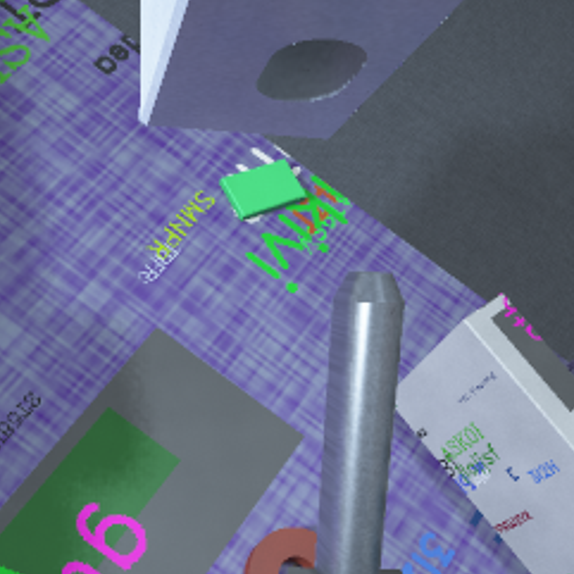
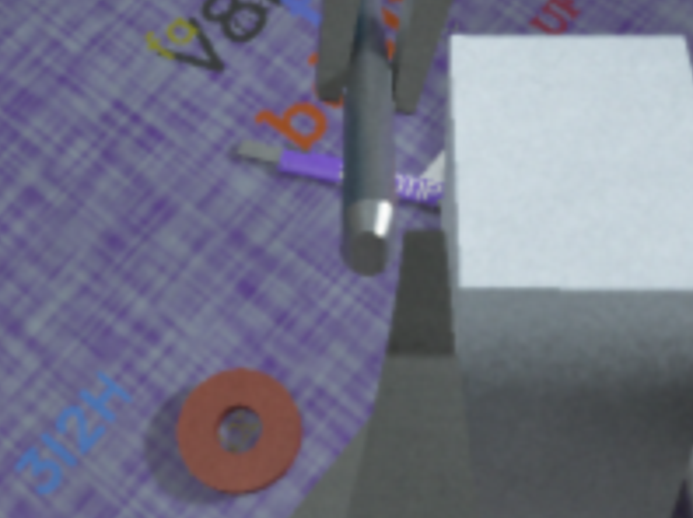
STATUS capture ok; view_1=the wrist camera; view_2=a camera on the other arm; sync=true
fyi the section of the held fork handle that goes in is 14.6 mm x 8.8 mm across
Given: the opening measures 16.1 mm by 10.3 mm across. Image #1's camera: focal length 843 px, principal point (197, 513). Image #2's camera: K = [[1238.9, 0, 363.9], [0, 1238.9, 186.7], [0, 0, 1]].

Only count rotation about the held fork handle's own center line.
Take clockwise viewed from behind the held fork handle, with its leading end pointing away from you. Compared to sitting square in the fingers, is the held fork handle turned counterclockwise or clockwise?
clockwise
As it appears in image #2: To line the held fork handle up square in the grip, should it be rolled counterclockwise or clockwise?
clockwise
